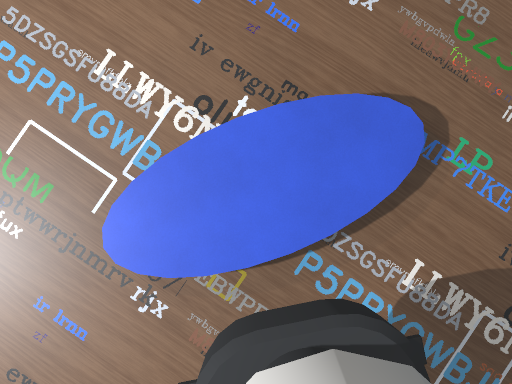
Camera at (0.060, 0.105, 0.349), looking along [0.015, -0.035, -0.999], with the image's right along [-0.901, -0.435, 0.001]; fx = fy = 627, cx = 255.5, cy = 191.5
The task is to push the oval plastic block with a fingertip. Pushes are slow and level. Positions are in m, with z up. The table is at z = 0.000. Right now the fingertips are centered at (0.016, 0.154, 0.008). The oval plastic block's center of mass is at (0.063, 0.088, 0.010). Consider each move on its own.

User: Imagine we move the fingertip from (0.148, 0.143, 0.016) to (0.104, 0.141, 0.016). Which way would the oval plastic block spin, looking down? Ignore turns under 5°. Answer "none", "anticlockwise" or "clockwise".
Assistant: anticlockwise

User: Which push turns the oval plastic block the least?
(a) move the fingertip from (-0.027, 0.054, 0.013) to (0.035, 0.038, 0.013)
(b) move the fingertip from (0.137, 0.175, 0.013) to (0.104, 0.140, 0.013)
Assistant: (b)

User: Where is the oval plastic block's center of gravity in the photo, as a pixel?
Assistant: (263, 186)
